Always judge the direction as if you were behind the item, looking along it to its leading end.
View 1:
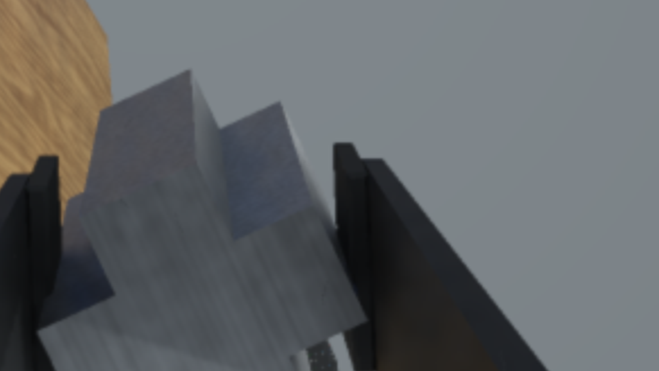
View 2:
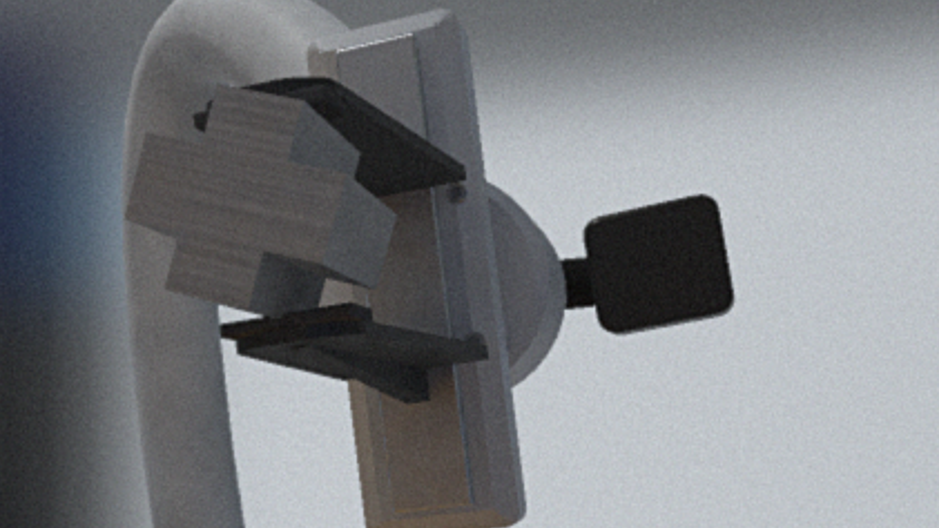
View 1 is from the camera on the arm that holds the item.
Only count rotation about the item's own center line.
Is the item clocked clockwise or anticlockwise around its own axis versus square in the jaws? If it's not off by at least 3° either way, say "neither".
Anticlockwise
